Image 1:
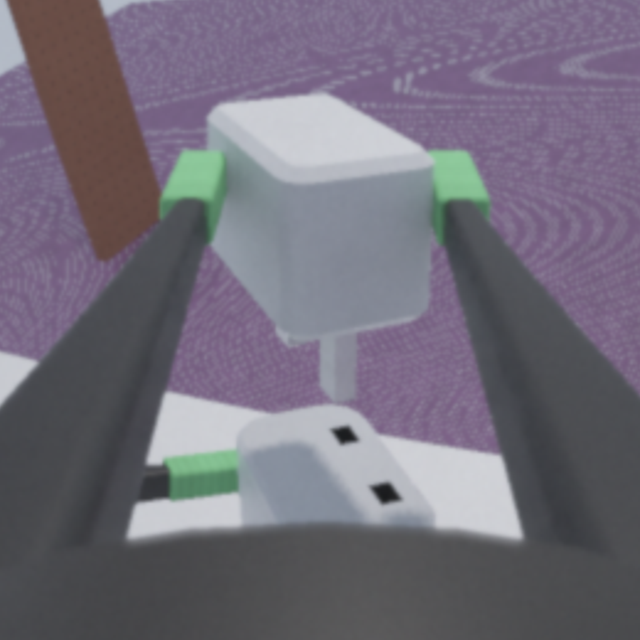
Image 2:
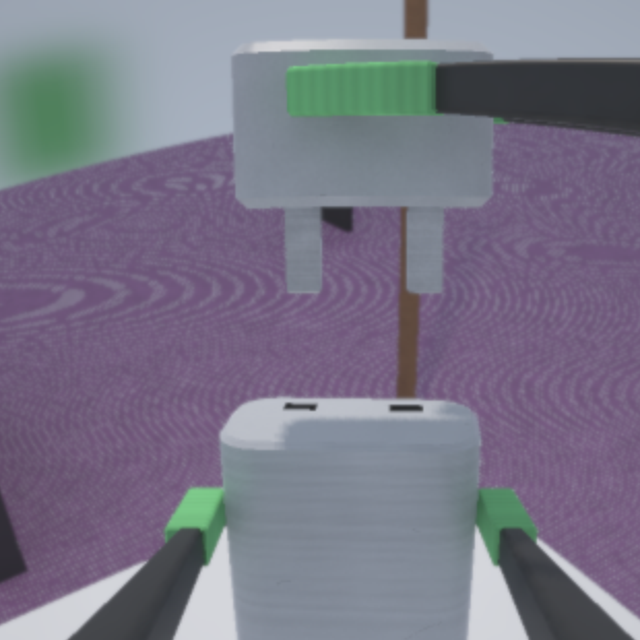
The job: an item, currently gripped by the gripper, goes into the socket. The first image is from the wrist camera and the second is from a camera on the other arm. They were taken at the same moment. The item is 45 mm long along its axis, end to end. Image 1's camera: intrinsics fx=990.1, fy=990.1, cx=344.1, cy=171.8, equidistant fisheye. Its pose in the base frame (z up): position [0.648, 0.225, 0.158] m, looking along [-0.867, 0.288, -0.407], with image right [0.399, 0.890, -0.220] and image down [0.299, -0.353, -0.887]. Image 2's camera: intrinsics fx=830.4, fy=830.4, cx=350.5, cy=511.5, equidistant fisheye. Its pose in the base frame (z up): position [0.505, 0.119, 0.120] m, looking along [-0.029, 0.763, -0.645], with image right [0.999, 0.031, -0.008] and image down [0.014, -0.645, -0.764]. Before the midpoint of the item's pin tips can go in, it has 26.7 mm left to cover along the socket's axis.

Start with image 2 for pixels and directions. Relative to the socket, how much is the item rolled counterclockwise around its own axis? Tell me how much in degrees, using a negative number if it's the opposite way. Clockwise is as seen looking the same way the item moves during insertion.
+3
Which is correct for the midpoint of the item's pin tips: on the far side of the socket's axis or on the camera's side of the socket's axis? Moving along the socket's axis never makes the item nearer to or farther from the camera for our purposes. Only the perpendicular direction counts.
camera's side
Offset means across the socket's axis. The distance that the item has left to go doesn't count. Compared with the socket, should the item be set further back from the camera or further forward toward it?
Further back
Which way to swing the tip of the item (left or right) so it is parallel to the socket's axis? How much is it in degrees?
0 degrees
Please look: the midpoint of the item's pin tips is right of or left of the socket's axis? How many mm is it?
right, 2.4 mm
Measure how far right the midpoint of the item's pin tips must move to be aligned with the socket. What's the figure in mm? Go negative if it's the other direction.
-2.4
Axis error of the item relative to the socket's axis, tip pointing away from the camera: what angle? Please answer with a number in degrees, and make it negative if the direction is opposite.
0
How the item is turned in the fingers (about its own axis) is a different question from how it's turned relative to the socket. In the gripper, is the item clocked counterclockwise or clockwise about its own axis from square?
counterclockwise
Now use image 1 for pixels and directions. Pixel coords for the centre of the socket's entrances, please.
(364, 462)
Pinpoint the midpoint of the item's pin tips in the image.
(313, 365)
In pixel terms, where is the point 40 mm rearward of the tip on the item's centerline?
(312, 155)
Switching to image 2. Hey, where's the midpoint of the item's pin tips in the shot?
(364, 291)
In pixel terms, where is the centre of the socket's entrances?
(352, 407)
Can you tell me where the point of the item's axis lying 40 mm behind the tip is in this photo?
(363, 74)
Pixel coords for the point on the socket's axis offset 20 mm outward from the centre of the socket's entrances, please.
(352, 313)
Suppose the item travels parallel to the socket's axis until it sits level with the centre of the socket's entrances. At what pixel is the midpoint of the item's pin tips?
(365, 426)
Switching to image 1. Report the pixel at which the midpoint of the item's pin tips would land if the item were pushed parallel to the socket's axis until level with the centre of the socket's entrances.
(314, 483)
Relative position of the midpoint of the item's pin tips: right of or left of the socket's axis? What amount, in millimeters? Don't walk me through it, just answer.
left, 9.9 mm
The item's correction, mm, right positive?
9.9 mm
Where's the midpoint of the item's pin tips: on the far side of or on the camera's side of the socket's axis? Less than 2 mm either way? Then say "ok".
camera's side
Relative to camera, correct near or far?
Far
